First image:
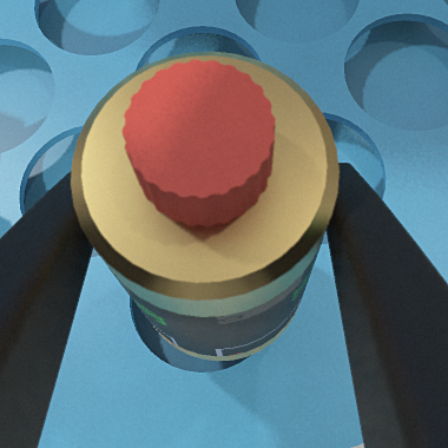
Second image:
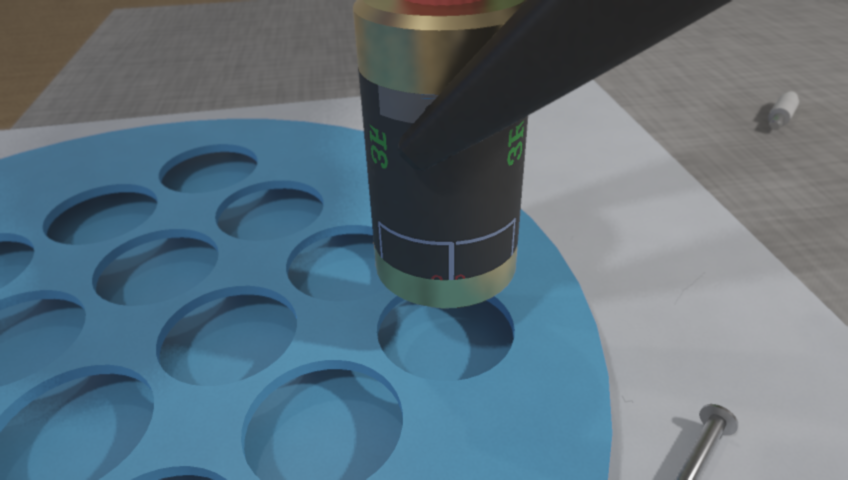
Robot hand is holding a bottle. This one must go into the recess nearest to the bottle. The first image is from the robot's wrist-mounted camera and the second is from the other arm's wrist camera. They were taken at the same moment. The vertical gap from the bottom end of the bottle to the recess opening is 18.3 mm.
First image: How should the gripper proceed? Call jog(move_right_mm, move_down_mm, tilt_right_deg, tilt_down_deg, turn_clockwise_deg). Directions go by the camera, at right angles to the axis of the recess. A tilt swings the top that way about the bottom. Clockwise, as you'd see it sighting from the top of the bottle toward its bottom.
jog(-5.9, 0.0, -2, 0, 0)
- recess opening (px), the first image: [204, 293]
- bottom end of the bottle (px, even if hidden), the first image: [221, 278]
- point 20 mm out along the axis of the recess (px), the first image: [197, 277]
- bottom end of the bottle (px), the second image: [445, 266]
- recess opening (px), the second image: [445, 326]
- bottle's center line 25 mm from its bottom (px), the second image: [445, 190]
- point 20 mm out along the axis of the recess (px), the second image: [445, 275]
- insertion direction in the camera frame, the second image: [0.02, 0.79, 0.61]
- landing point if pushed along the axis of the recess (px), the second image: [445, 312]
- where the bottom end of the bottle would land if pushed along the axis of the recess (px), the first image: [226, 293]
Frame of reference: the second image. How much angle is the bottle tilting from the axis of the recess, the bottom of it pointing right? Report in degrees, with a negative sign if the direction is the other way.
0
